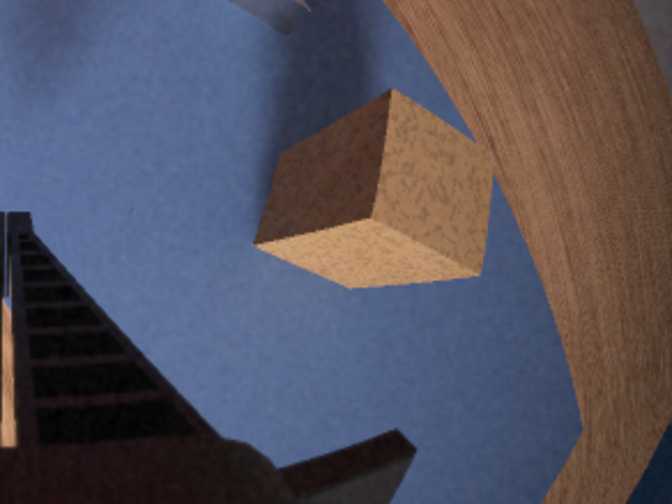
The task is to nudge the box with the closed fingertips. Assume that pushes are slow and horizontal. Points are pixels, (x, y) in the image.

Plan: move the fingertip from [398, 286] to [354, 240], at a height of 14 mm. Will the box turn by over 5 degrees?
No
